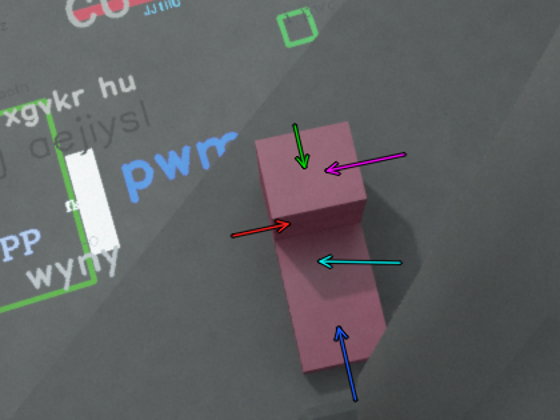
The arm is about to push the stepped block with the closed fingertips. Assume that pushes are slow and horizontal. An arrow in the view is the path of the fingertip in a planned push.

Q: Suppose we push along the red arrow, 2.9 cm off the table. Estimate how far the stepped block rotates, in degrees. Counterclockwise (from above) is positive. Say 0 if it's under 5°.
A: 0
